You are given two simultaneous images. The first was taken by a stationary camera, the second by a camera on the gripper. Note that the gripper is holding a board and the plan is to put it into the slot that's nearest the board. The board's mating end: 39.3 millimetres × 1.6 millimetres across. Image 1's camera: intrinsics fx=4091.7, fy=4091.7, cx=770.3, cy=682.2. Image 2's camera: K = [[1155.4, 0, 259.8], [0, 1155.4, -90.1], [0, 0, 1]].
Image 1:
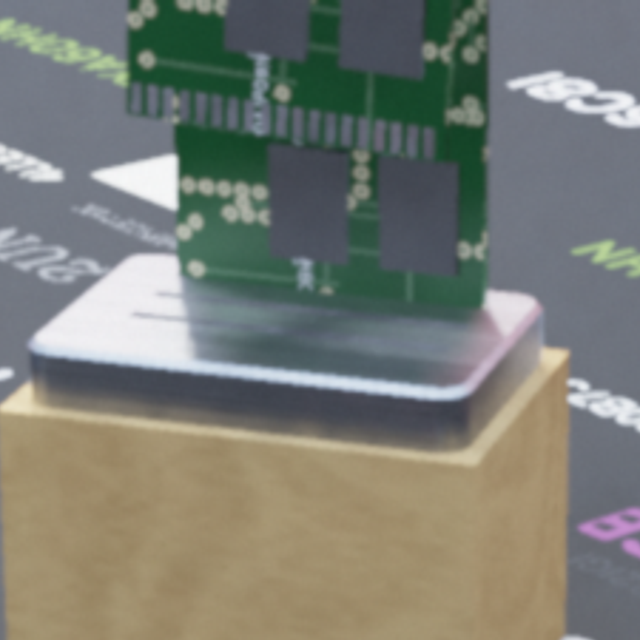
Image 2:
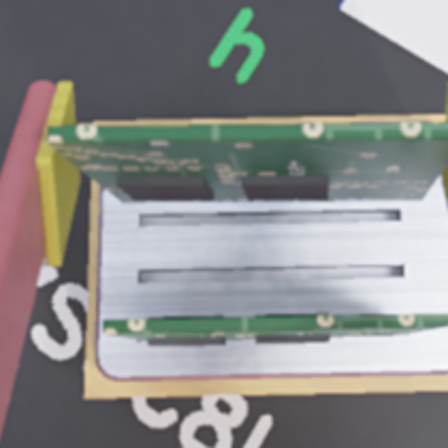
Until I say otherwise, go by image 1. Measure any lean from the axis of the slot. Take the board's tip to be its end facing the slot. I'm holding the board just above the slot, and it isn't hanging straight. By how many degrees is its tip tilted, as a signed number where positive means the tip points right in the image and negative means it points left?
-3°
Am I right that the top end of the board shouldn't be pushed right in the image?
Yes
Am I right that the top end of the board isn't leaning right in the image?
No
